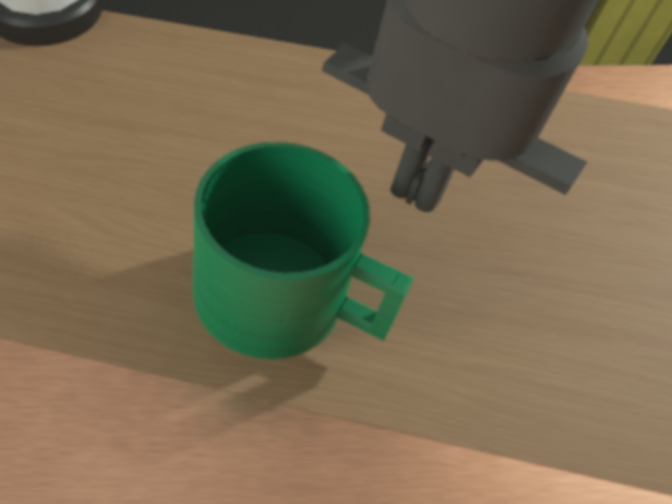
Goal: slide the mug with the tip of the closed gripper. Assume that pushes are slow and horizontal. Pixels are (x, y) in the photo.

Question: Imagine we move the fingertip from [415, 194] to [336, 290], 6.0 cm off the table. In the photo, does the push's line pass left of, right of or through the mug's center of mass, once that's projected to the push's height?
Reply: Right of it

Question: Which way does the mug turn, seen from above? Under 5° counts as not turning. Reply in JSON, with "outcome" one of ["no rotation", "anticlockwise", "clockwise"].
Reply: {"outcome": "clockwise"}
